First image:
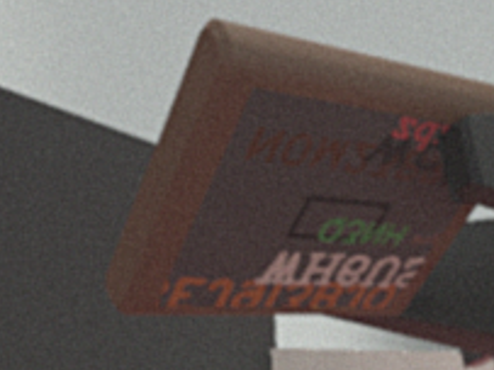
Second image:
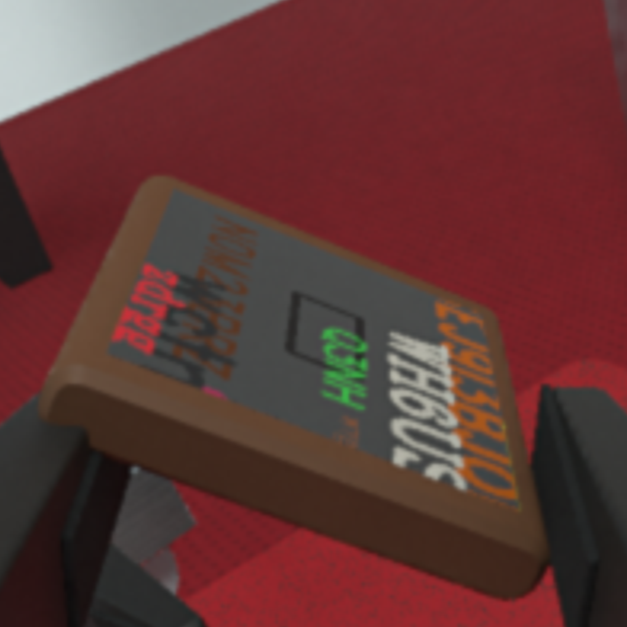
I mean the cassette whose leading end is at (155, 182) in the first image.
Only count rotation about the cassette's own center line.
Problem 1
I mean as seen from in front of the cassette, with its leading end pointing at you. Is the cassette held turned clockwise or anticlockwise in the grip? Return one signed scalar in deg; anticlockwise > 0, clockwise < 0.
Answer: 21

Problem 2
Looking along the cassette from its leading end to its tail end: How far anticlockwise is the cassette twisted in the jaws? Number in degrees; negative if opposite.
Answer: 21

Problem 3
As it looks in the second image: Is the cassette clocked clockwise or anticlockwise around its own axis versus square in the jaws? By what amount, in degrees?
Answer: clockwise, 21°
